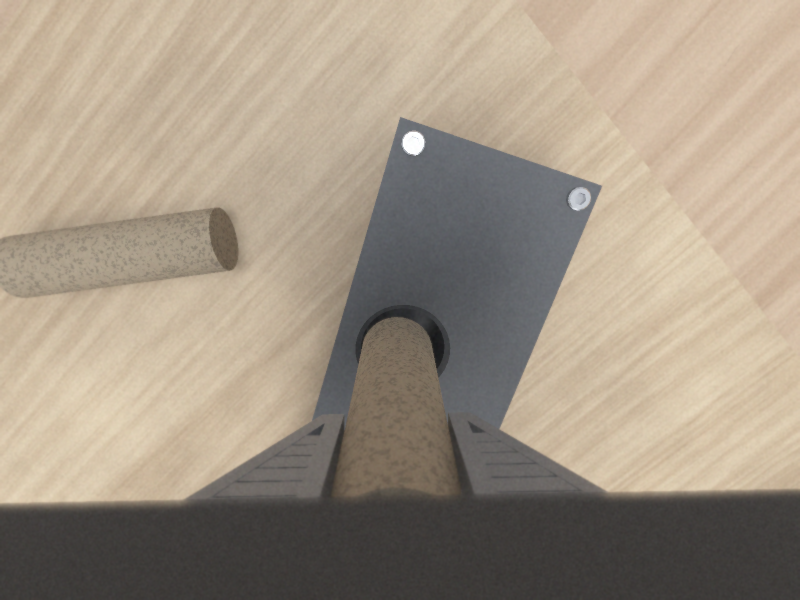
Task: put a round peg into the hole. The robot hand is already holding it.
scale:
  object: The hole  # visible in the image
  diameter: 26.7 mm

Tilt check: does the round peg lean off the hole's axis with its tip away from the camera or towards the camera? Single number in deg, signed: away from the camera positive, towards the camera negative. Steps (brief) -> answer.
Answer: If it were straight, the round peg would be seen about 23° from end-on
It's seen about 23° from end-on
Its tail end leans 23 - 23 = 0°
Answer: 0

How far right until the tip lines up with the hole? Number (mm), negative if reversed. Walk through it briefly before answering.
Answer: Tip at [397, 350], hole at [402, 350]
Gap along the axis ≈ 0.3 mm
Pushed straight in, it lands at [397, 349]
Its miss has a component of 5.8 px left
Scale that way ≈ 3.17 px/mm
Offset = 5.8 / 3.17 = 1.8 mm
Answer: 1.8

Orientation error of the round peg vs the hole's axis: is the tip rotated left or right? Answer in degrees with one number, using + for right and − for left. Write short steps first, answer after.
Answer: Tip at [397, 350]
50 mm back along its center line: [396, 451]
If it were straight, that would be at [399, 447]
The difference has a component of 2.6 px left
At about 5.05 px/mm, that's 2.6 / 5.05 = 0.5 mm
Its tail end leans asin(0.5 / 50) = 1° that way, so its tip points right
Answer: 1
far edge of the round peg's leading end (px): [398, 381]
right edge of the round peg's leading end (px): [431, 348]
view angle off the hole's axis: 23°
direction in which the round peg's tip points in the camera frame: [-0.01, -0.27, 0.96]
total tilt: 1°
